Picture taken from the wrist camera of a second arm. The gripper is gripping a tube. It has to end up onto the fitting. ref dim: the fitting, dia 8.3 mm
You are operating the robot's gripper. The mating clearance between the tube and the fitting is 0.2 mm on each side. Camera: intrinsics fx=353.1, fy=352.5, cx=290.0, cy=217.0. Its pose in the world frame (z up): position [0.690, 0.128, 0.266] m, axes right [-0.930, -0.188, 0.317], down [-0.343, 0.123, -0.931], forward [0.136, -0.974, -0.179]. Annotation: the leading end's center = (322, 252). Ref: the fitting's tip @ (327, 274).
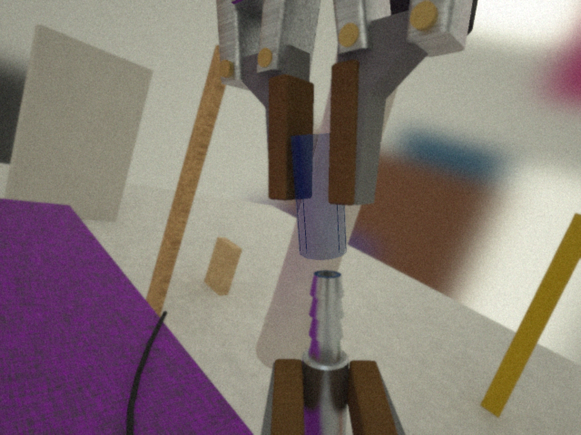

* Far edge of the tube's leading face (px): (323, 244)
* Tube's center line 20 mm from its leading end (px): (318, 176)
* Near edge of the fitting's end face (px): (327, 278)
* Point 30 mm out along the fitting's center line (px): (330, 142)
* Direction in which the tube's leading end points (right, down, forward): [0.07, 0.97, 0.23]
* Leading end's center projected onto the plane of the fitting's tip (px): (322, 261)
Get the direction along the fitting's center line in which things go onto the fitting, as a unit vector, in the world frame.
[-0.31, 0.00, -0.95]
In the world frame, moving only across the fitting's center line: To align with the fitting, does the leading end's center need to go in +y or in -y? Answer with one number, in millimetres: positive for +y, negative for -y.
11
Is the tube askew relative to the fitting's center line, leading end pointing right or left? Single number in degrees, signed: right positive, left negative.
4
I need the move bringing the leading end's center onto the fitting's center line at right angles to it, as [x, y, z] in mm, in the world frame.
[-2.1, 11.4, 0.7]
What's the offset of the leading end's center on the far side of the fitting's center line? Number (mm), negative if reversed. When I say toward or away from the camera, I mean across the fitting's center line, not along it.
12
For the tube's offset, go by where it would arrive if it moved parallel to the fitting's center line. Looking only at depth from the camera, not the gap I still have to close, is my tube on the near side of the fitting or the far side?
It's on the far side.
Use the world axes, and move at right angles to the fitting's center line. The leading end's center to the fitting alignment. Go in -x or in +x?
-x
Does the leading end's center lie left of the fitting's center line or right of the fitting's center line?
Left
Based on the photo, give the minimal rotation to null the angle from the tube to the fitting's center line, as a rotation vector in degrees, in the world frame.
[6, -4, -2]
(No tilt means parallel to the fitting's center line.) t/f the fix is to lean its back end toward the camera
false
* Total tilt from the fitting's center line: 8°
